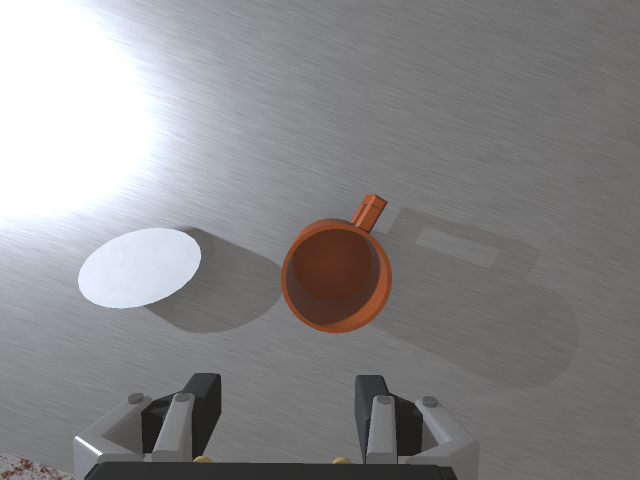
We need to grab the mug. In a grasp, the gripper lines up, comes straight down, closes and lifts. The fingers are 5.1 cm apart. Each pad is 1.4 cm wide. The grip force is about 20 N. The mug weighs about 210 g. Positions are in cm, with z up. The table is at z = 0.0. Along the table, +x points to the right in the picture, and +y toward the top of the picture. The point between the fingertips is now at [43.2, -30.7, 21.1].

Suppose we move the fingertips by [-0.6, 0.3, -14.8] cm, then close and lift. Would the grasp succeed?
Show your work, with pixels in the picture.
Open fingertips: [262, 292] and [327, 292]
Their height above the table: 6.3 cm
Way in: clear.
The fingers overlap it by 1.9 cm from their tips.
Width at the pads: 0.9 cm
Once gripped, the pads press on it about 5° from head-on.
Weight: about 210 g
Center of mass: [337, 261], 4.3 cm horizontally from the middle of where it's gripped
The pads can hold that.
Answer: Yes
